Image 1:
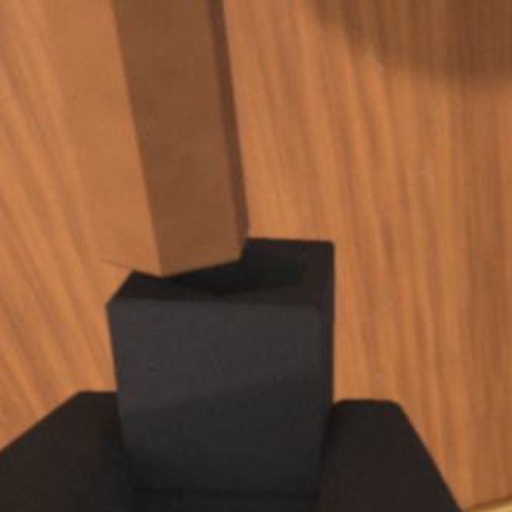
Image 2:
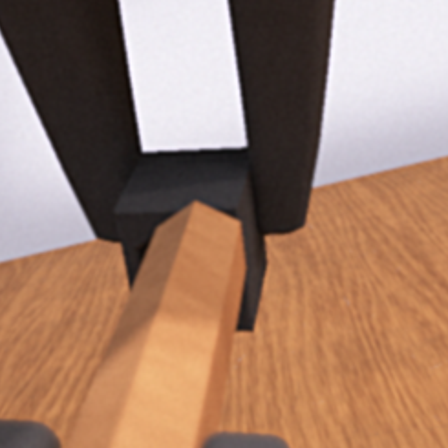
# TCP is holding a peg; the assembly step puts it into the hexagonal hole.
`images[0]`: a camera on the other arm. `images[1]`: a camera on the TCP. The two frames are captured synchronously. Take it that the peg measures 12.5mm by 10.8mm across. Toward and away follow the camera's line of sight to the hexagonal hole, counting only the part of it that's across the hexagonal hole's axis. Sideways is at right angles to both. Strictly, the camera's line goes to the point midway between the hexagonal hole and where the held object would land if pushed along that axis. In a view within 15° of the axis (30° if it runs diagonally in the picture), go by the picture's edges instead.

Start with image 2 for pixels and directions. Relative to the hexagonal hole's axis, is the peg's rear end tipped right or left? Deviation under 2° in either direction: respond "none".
none

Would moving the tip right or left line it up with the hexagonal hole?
Left

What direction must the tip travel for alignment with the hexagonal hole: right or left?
Left

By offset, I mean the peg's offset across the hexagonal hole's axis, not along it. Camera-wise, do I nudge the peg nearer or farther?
farther

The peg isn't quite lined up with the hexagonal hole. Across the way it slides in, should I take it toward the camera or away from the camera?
away

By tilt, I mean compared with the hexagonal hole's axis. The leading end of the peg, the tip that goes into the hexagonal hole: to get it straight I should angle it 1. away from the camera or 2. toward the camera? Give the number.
2
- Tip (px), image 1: [177, 247]
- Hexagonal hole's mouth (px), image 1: [232, 266]
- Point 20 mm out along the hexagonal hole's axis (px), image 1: [218, 8]
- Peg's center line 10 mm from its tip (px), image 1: [155, 117]
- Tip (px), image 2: [202, 247]
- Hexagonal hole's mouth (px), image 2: [185, 273]
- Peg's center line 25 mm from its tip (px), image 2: [181, 319]
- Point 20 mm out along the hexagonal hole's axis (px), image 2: [161, 344]
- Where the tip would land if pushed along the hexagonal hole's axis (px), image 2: [205, 238]
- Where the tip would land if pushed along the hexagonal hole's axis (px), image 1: [180, 283]

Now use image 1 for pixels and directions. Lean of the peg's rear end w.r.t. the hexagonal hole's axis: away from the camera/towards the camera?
Towards

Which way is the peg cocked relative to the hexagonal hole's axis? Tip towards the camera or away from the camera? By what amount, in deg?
5° away
